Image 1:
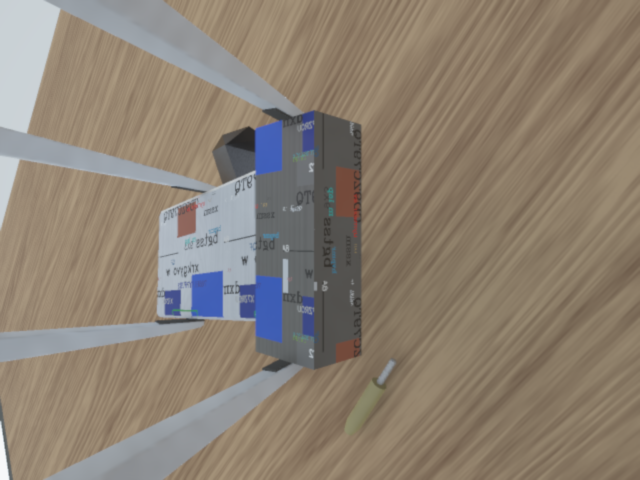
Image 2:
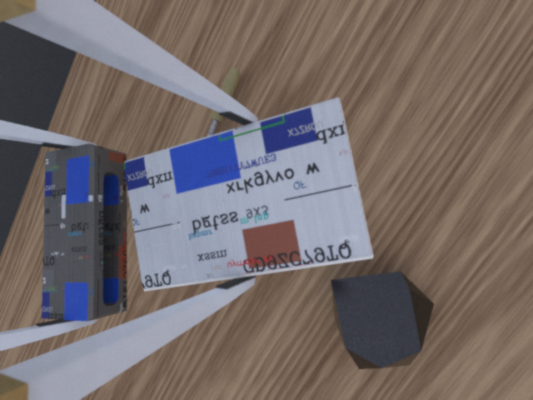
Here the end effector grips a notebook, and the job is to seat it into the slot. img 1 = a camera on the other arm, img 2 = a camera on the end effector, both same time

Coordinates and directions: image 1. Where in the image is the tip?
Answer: (263, 244)
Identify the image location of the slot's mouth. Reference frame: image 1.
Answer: (277, 230)
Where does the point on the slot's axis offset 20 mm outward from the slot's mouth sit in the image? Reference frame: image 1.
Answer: (249, 230)
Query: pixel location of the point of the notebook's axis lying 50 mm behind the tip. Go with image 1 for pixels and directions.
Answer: (210, 254)
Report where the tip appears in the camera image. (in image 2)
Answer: (138, 224)
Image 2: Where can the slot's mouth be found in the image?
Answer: (111, 237)
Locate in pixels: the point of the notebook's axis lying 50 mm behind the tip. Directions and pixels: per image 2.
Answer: (223, 205)
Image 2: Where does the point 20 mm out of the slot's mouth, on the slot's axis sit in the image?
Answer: (141, 235)
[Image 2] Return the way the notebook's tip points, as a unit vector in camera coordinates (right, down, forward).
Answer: [-0.92, 0.20, 0.32]
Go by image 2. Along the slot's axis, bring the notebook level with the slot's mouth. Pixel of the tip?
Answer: (116, 226)
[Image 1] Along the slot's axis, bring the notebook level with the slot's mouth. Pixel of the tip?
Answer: (284, 244)
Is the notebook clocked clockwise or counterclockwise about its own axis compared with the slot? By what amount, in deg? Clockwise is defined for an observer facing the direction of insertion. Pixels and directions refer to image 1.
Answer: Counterclockwise, 4°
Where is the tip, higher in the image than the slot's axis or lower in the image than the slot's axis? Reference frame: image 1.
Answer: Lower
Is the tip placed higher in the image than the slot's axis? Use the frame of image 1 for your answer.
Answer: No
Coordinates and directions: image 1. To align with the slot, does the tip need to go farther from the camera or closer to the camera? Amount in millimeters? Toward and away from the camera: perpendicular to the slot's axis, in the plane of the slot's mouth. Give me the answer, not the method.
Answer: Closer, 3.7 mm
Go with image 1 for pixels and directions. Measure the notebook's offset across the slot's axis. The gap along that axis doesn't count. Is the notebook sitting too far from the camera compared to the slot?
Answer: Yes
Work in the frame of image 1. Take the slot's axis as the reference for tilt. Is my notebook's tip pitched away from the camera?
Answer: No.
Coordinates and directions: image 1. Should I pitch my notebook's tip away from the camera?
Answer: Yes.
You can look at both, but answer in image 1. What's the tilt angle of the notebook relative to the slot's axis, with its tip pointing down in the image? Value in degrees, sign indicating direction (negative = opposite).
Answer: -7
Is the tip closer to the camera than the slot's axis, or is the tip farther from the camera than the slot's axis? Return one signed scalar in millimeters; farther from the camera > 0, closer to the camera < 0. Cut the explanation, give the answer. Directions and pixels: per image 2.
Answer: 4.1
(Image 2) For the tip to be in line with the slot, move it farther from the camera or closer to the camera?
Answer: Closer
